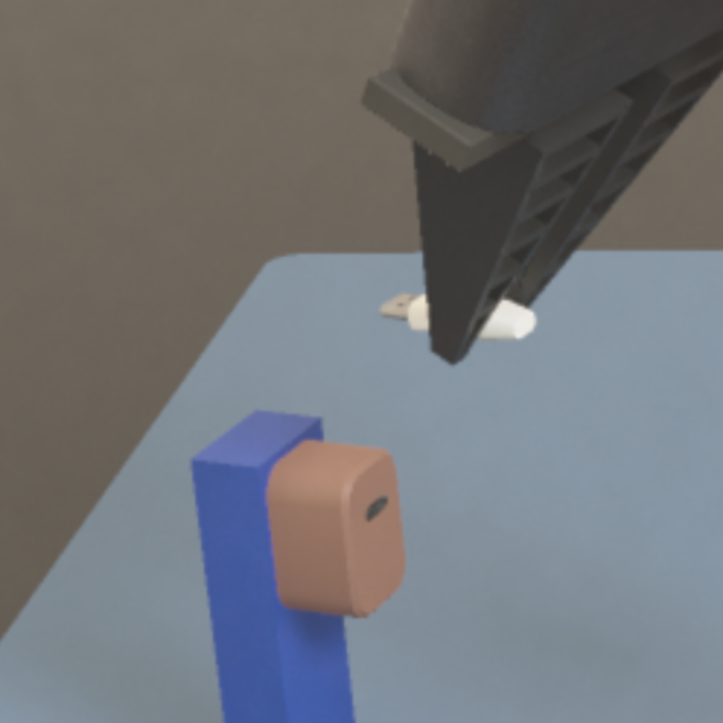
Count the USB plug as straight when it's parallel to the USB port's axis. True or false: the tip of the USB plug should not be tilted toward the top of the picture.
True
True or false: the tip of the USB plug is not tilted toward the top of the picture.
False
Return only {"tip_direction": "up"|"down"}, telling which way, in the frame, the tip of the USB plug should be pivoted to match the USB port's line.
{"tip_direction": "down"}
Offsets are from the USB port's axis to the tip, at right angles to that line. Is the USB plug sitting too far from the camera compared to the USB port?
No
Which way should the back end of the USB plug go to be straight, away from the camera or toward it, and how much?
Away from the camera, 7 degrees.
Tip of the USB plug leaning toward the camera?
No
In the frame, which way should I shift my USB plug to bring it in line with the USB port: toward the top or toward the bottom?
bottom
